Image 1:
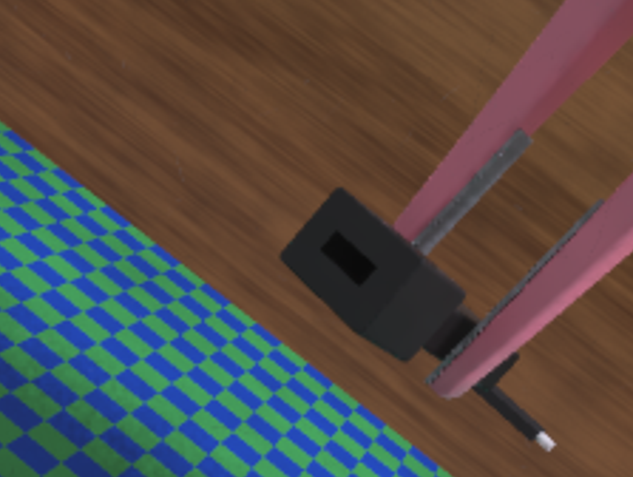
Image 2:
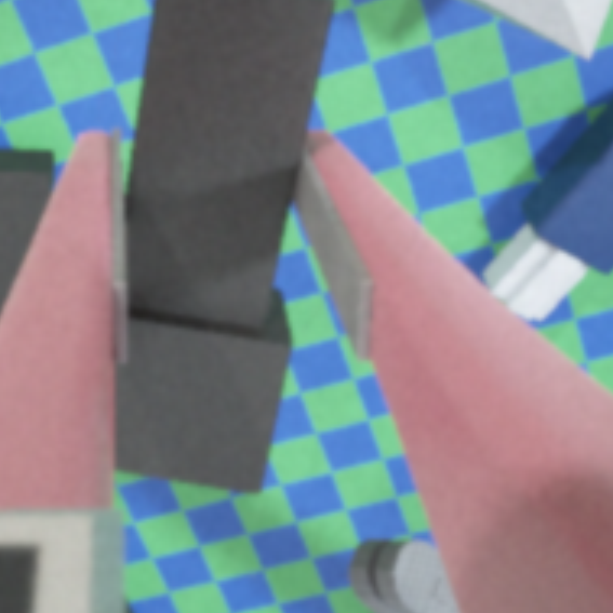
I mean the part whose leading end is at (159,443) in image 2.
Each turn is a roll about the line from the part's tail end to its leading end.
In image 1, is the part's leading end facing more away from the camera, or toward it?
Toward

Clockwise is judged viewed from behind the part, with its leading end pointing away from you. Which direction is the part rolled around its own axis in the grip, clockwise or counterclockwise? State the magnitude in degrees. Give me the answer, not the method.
3° clockwise

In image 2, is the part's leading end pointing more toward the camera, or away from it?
Away
